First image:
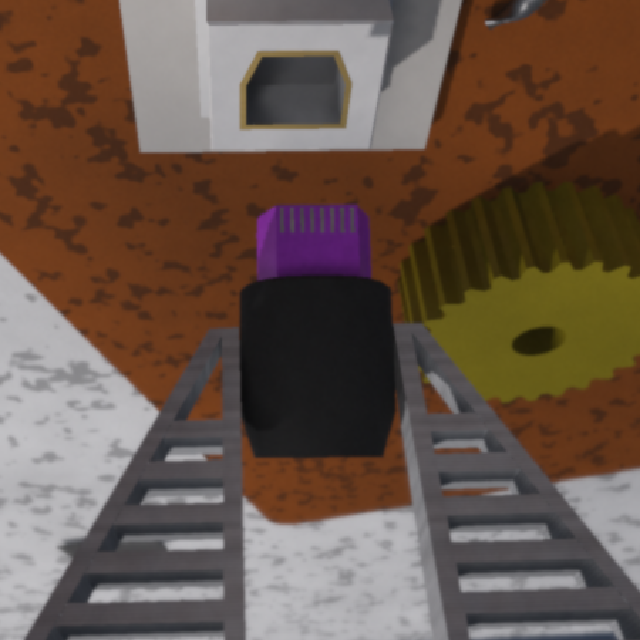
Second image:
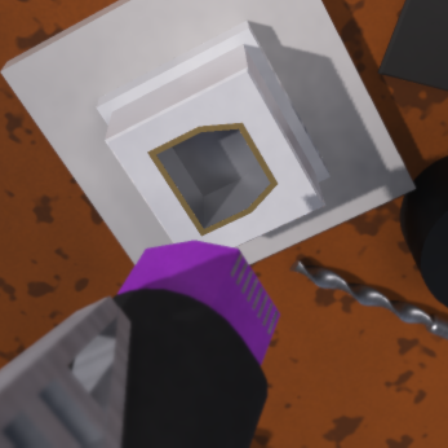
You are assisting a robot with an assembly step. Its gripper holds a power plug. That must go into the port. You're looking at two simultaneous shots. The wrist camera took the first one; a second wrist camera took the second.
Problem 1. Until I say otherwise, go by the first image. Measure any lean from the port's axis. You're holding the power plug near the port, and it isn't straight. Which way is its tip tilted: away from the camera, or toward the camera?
toward
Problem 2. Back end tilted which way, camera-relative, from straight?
Away from the camera.
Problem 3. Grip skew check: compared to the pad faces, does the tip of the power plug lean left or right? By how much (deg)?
Right, 1°
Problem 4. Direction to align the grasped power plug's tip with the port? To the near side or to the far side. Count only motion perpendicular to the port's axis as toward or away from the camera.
Near side
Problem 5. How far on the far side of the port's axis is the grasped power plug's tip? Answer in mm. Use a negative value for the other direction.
1
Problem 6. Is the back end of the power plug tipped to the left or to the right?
left
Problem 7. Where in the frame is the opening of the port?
(295, 91)
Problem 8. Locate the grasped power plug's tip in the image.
(312, 218)
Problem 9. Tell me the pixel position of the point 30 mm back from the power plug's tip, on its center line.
(317, 431)
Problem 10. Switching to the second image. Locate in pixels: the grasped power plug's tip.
(216, 286)
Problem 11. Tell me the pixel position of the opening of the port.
(217, 174)
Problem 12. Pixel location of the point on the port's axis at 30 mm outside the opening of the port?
(223, 295)
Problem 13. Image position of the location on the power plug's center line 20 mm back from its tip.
(150, 423)
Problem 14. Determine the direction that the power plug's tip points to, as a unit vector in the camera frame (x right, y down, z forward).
[0.38, -0.51, 0.77]
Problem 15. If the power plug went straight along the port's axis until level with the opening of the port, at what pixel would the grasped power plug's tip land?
(212, 182)
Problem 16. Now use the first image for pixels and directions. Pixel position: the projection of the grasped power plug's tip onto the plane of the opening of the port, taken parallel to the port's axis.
(300, 98)
